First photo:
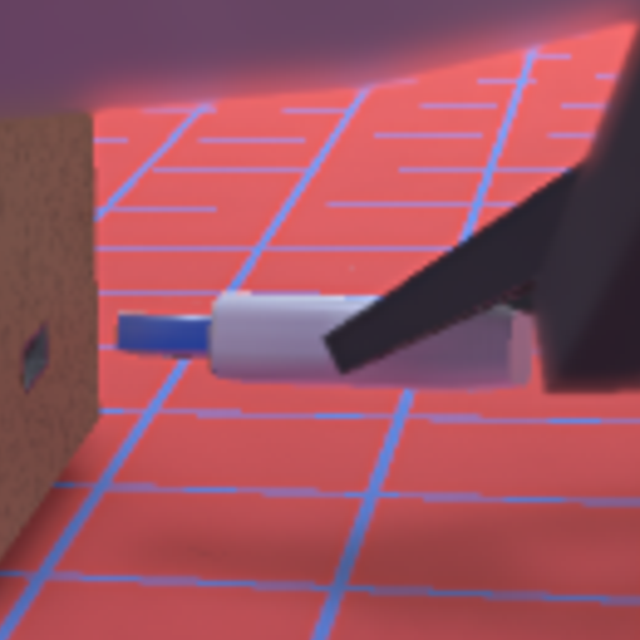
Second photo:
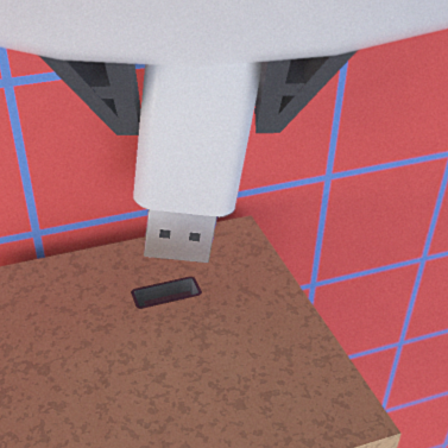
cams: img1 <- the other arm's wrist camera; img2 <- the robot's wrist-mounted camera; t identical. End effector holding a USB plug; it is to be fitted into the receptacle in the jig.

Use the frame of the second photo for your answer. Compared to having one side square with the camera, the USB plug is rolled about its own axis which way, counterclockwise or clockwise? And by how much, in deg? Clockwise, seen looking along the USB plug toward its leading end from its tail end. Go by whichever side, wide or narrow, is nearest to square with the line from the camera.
Counterclockwise, 4°

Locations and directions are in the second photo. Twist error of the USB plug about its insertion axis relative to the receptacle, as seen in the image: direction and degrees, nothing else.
clockwise 18°

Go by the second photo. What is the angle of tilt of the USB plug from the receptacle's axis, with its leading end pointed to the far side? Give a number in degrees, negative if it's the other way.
-1

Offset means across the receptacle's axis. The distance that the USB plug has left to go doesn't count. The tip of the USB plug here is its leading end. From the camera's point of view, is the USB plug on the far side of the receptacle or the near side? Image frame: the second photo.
The near side

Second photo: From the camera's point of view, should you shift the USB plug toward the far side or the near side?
The far side

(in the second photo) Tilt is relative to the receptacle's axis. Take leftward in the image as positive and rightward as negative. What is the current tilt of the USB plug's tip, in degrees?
8°

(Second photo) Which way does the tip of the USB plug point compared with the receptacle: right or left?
Left
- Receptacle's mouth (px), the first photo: (35, 357)
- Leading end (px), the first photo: (131, 335)
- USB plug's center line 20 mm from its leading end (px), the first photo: (296, 341)
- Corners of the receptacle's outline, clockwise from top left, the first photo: (46, 325), (47, 362), (24, 389), (23, 351)
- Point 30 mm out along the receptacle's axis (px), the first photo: (284, 360)
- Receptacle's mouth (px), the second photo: (166, 292)
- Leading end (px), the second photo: (176, 253)
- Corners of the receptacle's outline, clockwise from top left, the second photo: (133, 291), (191, 278), (199, 293), (139, 306)
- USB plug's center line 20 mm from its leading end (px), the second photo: (189, 158)
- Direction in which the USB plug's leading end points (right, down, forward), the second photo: [-0.12, 0.82, 0.56]
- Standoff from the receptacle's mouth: 12.2 mm
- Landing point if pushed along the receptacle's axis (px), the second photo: (178, 301)
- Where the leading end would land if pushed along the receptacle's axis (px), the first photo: (32, 334)

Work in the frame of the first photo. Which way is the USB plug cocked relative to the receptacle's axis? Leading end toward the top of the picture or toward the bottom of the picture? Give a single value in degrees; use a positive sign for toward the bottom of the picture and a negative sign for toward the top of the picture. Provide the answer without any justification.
-1
